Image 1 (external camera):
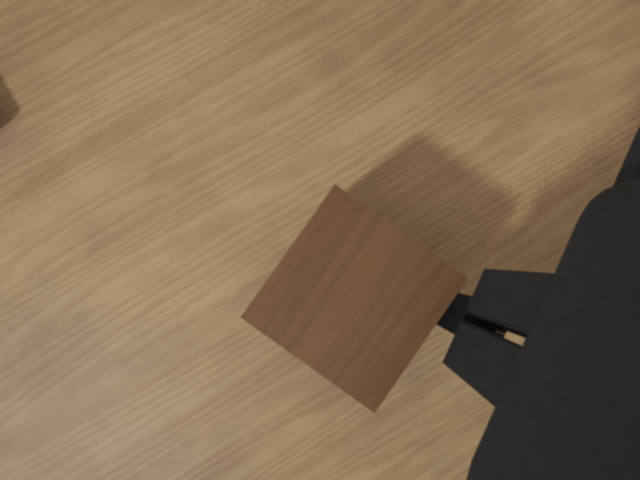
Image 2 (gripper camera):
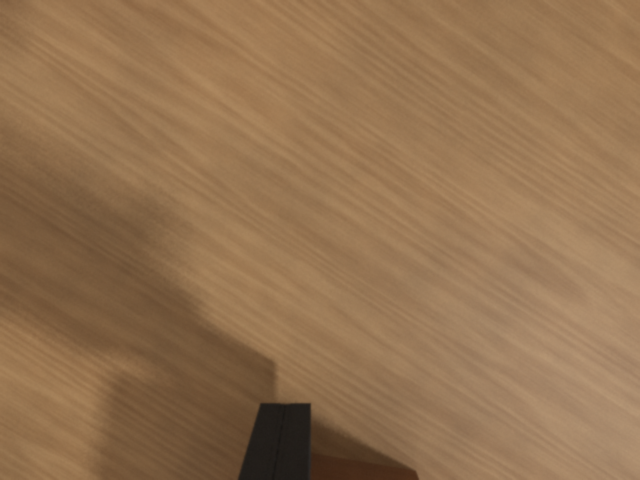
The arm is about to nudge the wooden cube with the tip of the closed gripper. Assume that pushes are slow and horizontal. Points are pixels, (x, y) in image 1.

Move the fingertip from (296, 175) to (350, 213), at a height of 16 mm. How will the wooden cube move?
It slides, and turns clockwise by about 15° (seen from above).
